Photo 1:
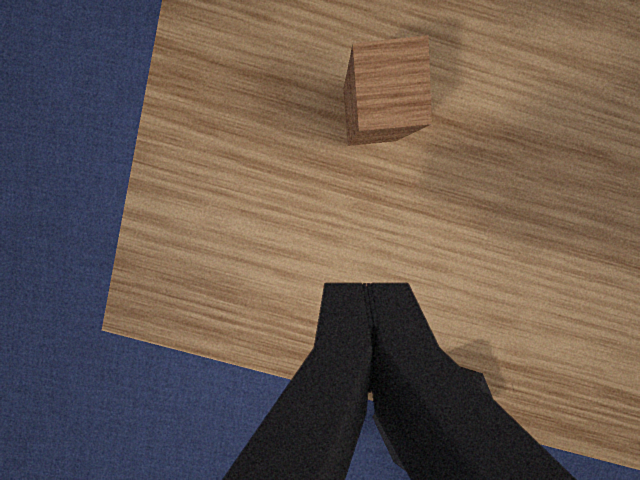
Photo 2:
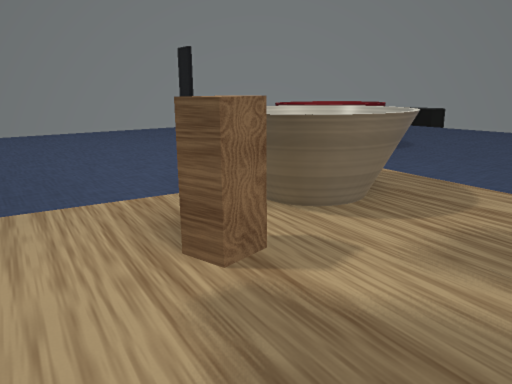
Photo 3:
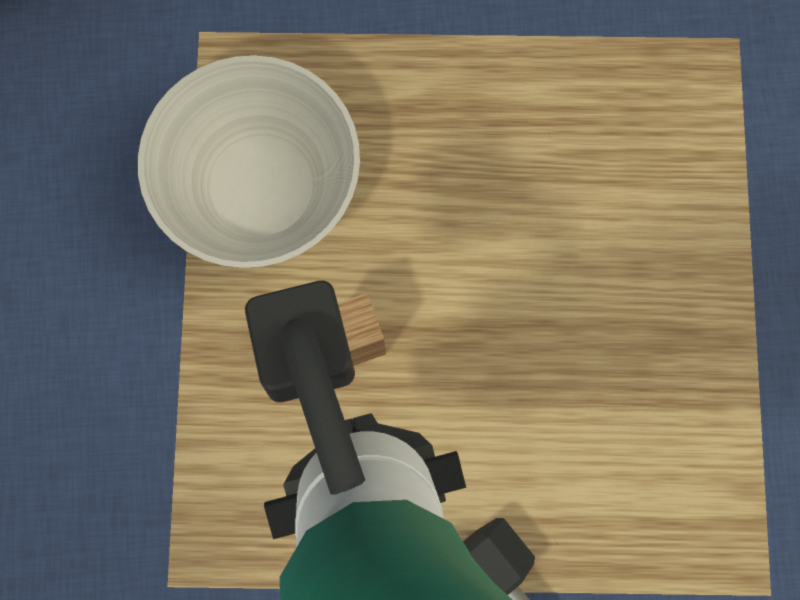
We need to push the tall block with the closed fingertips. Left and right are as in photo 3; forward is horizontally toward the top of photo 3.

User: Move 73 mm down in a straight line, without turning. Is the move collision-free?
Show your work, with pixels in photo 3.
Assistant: Path of the gripper's tip: [357, 437] to [363, 442]
Height above the table: 113 mm to 40 mm
Nothing is in the way.
Answer: Yes.
